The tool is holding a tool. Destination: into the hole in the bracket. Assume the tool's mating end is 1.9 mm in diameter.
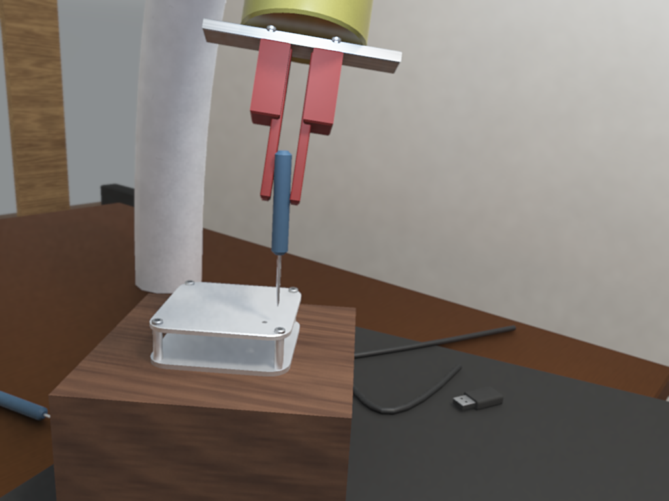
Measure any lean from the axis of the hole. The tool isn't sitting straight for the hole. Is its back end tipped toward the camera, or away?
Away

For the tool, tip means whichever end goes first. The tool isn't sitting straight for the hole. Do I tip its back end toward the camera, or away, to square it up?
Toward

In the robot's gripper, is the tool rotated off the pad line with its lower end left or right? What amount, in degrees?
Right, 5.8°

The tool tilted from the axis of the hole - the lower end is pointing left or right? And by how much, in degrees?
Left, 0.3°

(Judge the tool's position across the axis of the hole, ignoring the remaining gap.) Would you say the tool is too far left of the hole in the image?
No

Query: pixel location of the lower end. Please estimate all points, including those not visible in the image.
[277, 307]

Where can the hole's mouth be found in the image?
[264, 322]

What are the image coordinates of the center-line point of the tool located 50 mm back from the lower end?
[280, 216]

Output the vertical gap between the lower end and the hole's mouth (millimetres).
8.8 mm

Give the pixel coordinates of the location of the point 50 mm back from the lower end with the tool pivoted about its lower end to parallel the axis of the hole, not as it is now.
[280, 217]

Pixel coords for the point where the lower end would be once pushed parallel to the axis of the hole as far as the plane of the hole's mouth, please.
[276, 322]

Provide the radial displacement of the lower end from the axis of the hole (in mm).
6.6 mm
